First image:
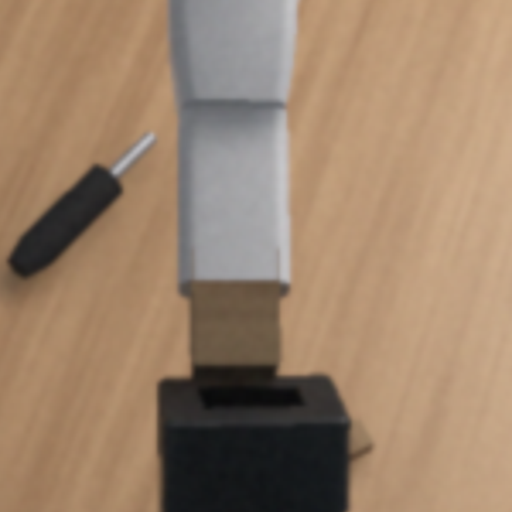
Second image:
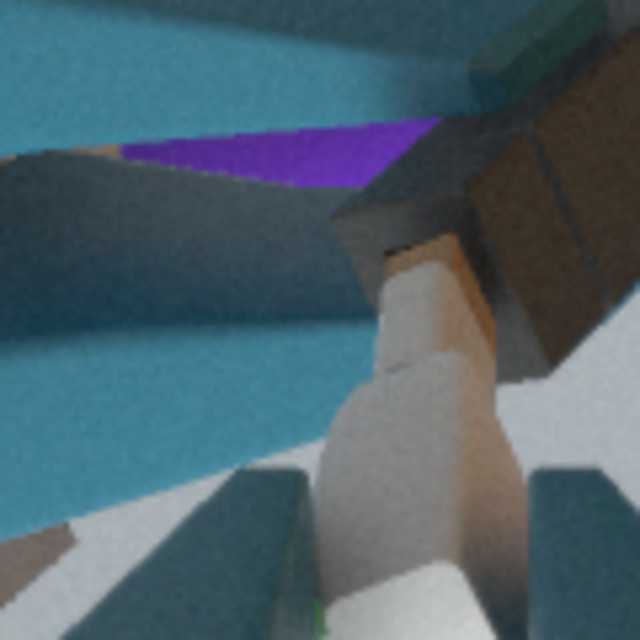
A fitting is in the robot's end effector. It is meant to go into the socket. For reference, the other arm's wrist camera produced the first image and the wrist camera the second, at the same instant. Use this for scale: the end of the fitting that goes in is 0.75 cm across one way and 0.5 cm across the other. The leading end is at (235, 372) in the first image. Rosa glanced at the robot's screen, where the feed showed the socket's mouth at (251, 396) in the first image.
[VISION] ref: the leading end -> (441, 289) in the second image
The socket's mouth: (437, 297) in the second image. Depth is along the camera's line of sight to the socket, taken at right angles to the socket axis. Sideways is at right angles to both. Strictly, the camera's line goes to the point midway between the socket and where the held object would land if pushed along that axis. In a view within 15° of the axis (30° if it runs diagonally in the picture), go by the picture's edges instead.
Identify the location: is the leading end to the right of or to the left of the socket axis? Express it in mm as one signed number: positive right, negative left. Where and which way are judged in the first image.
-1.3
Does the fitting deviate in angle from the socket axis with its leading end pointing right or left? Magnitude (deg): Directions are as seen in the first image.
1° right
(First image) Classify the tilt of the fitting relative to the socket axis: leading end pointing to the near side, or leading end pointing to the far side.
near side
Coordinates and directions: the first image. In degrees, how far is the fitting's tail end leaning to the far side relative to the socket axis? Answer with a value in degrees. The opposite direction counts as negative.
33
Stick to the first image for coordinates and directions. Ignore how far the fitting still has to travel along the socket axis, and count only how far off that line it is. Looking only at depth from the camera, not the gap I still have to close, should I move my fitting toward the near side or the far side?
Toward the near side.
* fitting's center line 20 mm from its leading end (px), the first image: (232, 154)
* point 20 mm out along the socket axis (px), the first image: (252, 161)
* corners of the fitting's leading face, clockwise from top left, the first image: (192, 364), (281, 364), (276, 380), (190, 380)
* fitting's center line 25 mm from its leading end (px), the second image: (432, 439)
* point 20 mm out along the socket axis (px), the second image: (278, 449)
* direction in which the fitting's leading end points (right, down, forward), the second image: [-0.01, -0.35, 0.94]
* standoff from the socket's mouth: 1.5 mm
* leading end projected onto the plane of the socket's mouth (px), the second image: (452, 279)
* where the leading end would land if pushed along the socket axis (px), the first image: (235, 389)
